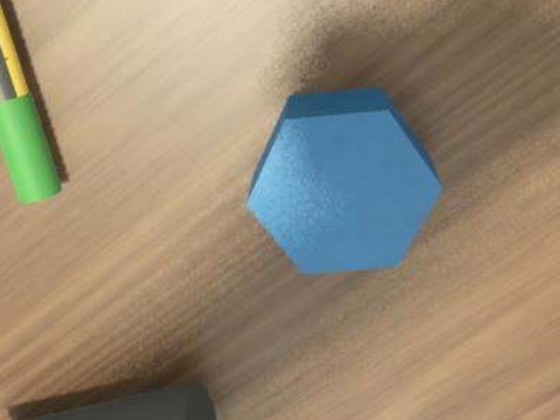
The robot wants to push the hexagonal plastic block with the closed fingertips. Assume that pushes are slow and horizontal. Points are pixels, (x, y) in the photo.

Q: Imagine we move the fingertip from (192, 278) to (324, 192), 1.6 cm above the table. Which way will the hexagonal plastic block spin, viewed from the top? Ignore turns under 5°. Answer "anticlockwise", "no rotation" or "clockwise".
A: no rotation
